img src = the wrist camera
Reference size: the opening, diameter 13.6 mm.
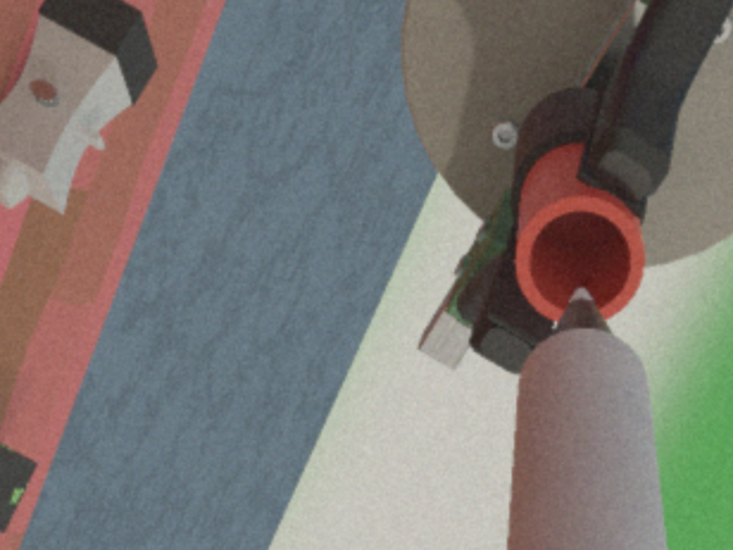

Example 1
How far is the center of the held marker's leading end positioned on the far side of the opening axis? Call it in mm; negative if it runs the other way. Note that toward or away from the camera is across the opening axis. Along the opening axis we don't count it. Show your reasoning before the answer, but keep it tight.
Leading end at [580, 293], opening at [580, 263]
Gap along the axis ≈ 29.7 mm
Pushed straight in, it lands at [579, 213]
Its miss has a component of 49.5 px towards the camera
Scale that way ≈ 7.7 px/mm
Offset = 49.5 / 7.7 = 6.4 mm
Answer: -6.4
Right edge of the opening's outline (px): [631, 261]
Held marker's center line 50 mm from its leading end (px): [585, 496]
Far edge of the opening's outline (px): [581, 312]
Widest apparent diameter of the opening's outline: 102 px
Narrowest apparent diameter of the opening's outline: 100 px
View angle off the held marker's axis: 20°
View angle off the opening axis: 18°
